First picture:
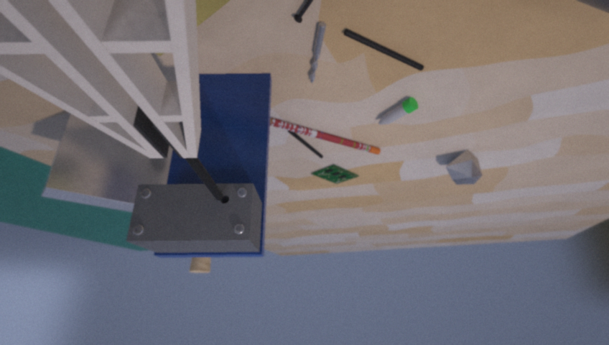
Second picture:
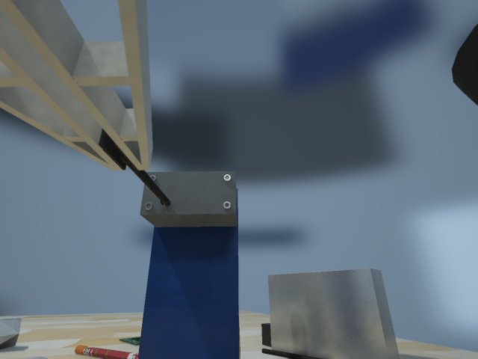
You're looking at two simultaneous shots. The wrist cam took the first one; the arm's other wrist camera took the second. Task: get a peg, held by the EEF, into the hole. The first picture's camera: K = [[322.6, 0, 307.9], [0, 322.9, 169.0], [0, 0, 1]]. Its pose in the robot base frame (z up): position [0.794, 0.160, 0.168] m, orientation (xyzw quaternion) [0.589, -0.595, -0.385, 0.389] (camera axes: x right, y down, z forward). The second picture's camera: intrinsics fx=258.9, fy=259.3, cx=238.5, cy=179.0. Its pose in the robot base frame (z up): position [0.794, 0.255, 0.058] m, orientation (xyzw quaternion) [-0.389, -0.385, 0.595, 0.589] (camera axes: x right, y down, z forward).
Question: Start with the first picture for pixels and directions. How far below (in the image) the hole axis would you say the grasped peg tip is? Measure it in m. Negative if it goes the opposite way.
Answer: -0.0013
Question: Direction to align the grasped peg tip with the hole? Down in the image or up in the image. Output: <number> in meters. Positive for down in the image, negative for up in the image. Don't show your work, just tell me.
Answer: 0.0013
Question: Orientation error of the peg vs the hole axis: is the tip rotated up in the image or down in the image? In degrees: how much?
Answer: 2° down
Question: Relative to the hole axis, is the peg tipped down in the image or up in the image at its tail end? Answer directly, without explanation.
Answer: up
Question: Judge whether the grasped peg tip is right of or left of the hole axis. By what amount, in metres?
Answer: 0.0028 m left
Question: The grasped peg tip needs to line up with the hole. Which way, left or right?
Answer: right
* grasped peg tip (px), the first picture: x=219, y=196
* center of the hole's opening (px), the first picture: x=224, y=199
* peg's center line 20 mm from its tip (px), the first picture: x=208, y=182
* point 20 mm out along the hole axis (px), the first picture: x=214, y=185
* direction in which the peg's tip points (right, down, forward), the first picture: [0.00, 0.43, 0.91]
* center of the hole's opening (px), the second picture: x=163, y=201
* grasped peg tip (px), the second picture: x=167, y=203
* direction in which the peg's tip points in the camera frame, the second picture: [0.00, 0.38, 0.93]
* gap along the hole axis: 0.0002 m
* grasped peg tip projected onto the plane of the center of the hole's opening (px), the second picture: x=167, y=203
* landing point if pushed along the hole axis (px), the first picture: x=219, y=196
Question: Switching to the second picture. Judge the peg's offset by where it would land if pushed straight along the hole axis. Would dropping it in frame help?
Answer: No
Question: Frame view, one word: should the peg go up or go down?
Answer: up
